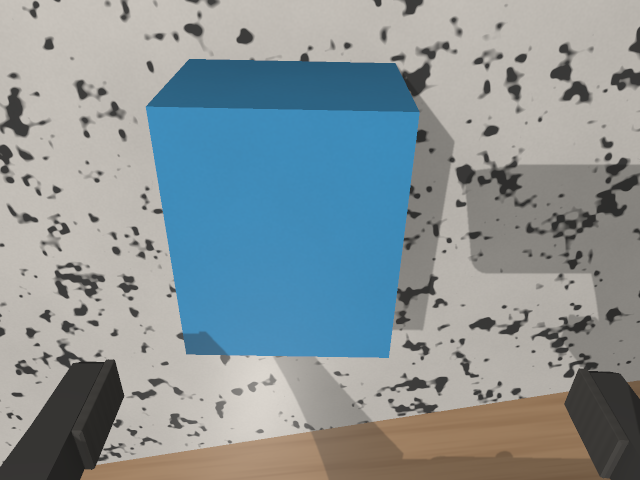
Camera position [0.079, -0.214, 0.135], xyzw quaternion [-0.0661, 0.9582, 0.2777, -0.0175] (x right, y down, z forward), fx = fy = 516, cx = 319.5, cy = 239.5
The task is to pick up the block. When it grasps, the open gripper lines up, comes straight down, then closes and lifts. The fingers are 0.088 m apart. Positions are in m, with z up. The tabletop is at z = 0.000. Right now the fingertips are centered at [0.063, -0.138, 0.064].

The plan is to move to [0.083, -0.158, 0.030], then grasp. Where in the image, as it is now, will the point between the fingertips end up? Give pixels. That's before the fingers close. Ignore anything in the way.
[269, 197]

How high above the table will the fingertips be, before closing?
0.030 m

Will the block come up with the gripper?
Yes

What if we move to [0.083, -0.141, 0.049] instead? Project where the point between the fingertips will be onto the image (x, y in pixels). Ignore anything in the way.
[254, 309]

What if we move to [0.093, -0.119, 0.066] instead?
[192, 439]

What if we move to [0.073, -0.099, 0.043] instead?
[283, 418]

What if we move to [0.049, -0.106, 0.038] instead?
[376, 393]

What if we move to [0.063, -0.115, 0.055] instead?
[328, 416]

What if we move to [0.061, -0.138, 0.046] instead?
[353, 319]
